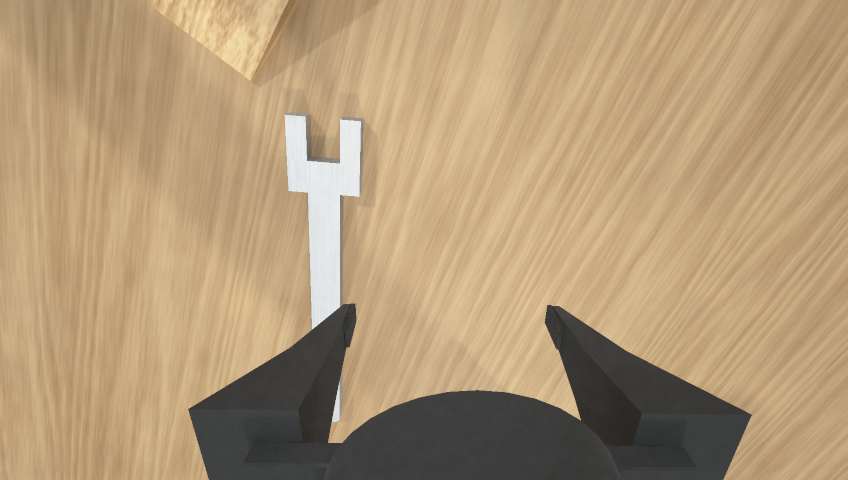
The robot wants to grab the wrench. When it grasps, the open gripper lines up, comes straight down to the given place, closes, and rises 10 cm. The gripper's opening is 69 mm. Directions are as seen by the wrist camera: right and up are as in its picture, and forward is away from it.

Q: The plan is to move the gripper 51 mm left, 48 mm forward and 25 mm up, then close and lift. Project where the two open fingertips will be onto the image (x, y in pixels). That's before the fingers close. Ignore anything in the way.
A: (265, 241) and (410, 243)

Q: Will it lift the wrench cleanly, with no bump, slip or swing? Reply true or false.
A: true

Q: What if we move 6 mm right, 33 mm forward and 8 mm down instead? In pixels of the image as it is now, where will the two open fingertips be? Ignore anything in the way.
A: (382, 317) and (538, 319)

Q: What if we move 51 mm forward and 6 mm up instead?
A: (373, 281) and (515, 283)
